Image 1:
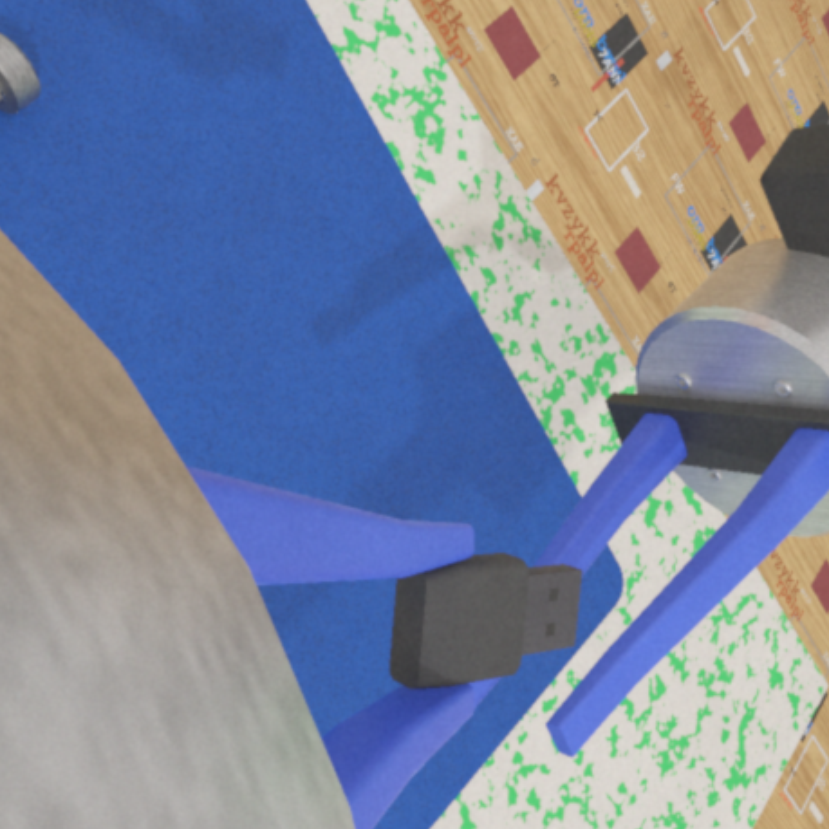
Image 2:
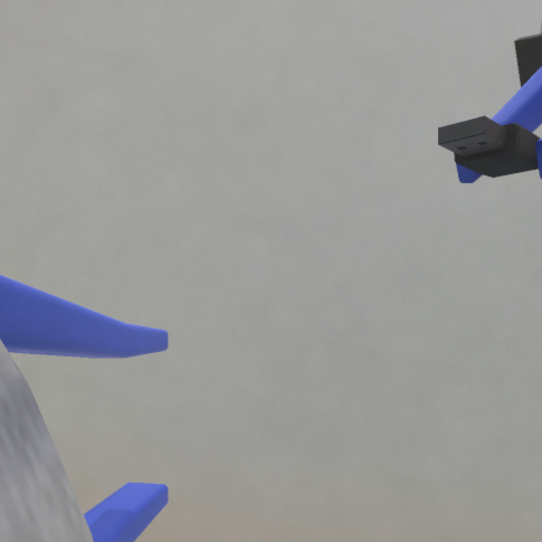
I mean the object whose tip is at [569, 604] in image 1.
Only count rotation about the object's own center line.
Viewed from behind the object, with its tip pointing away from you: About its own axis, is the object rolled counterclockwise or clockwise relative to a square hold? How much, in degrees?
clockwise, 8.1°
